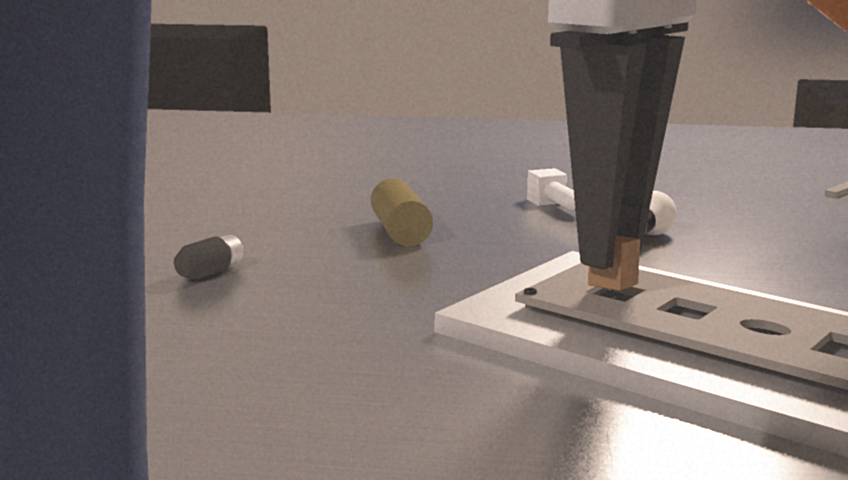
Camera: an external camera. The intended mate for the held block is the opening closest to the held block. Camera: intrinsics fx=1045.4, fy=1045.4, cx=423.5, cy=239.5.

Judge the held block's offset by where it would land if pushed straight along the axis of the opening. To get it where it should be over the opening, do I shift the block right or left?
right

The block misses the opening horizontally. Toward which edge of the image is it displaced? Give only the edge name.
left

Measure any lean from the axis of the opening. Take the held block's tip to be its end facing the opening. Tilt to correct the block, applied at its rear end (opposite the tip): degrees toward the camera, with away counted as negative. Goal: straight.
6.1°

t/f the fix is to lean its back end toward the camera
true
